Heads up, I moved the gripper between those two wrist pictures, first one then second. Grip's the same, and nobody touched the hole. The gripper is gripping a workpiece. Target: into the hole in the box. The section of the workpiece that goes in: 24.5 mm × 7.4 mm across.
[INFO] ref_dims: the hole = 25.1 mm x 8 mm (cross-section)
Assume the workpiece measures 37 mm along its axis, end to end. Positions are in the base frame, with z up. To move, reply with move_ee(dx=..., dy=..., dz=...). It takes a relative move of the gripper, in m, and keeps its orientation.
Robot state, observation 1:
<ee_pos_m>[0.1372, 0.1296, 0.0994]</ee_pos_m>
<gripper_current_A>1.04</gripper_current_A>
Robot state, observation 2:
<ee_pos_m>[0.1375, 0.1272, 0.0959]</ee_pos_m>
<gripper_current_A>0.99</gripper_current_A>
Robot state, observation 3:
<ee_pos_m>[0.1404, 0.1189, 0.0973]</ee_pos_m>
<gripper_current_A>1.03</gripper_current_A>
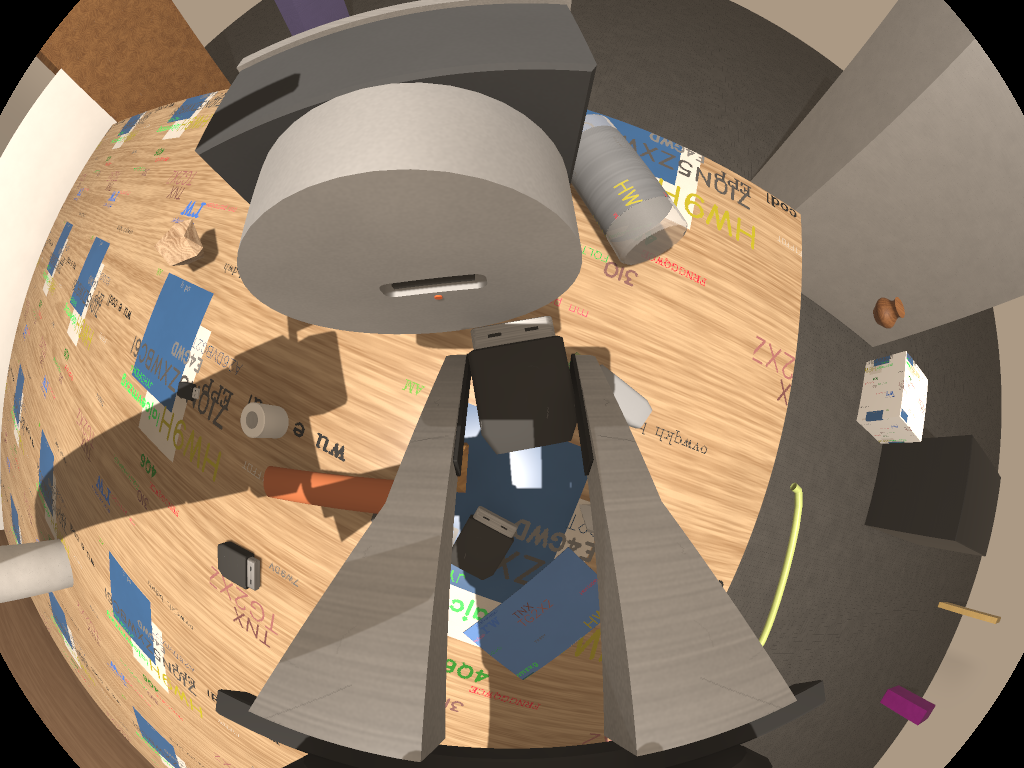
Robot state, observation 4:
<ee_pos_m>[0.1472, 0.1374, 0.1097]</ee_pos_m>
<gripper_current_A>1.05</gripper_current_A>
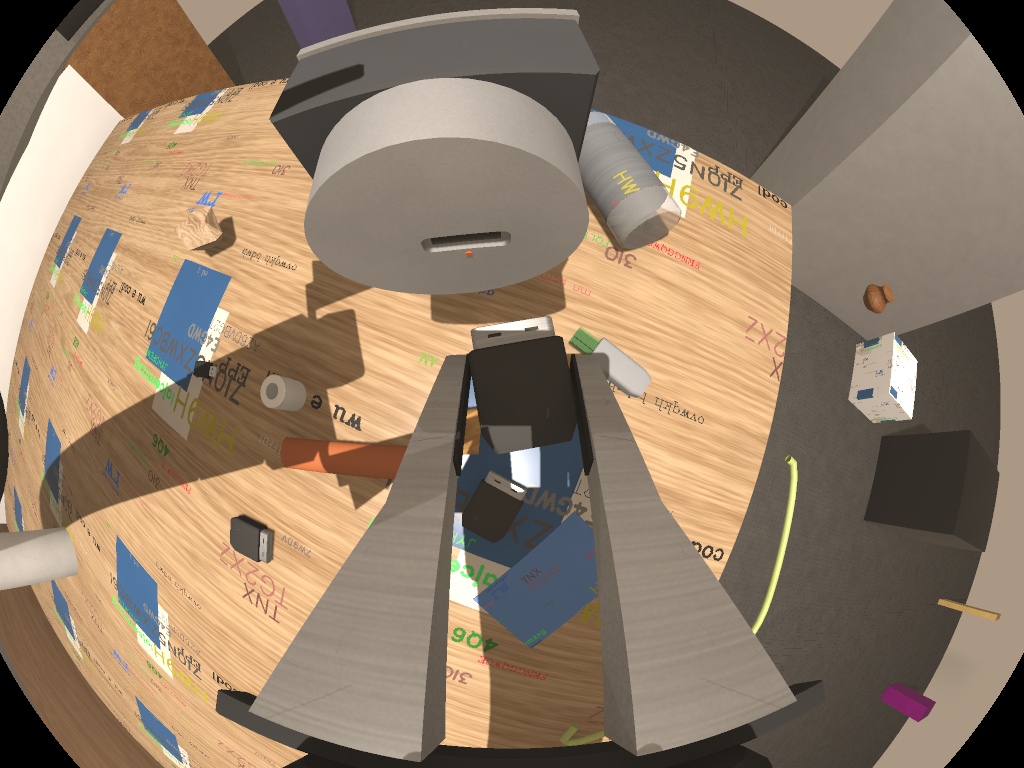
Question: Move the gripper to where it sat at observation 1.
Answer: move_ee(dx=-0.0100, dy=-0.0078, dz=-0.0103)
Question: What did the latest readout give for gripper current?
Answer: 1.05 A
